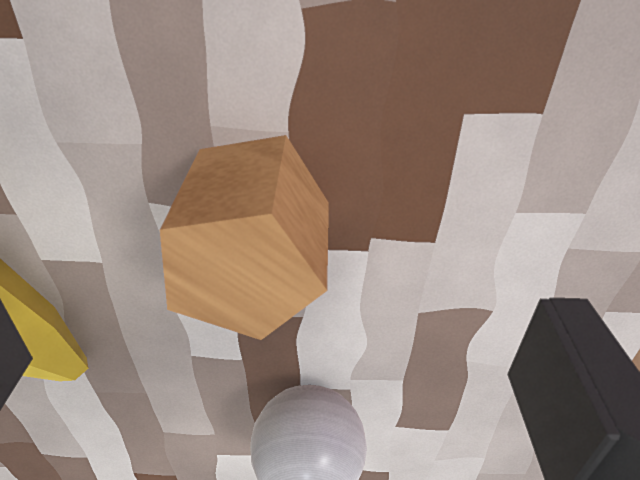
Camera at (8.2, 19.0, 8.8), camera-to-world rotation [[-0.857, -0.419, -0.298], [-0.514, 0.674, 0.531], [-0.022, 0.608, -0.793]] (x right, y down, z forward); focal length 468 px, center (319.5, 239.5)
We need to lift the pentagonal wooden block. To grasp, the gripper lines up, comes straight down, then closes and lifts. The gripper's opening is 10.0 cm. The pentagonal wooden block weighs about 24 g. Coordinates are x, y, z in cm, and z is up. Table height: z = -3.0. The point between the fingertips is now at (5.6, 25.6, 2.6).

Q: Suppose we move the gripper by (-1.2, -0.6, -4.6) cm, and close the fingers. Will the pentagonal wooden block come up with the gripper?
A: Yes

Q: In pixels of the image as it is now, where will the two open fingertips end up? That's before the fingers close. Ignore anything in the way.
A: (154, 201) and (516, 213)

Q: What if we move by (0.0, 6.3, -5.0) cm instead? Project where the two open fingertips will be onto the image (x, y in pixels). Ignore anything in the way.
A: (61, 319) and (343, 328)
